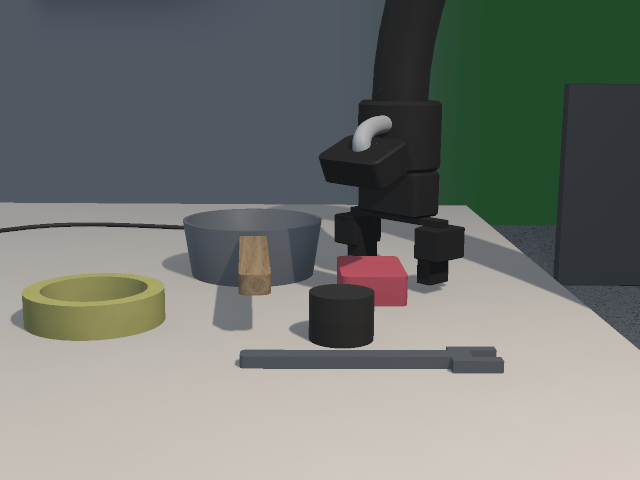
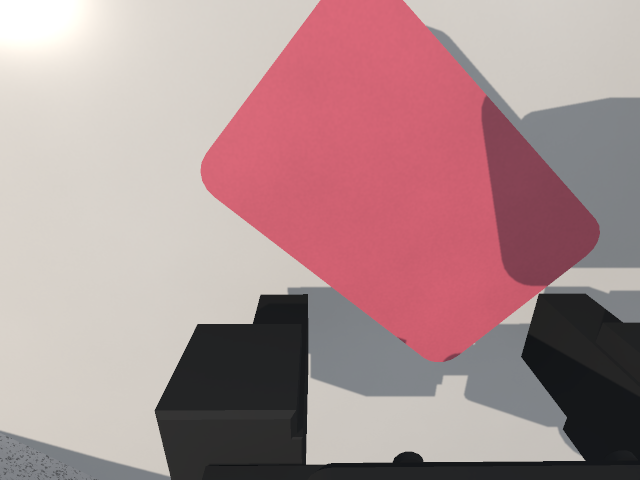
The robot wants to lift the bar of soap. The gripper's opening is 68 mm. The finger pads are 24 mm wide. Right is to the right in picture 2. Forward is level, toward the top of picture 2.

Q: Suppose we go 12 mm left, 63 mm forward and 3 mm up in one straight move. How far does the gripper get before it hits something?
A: About 16 mm
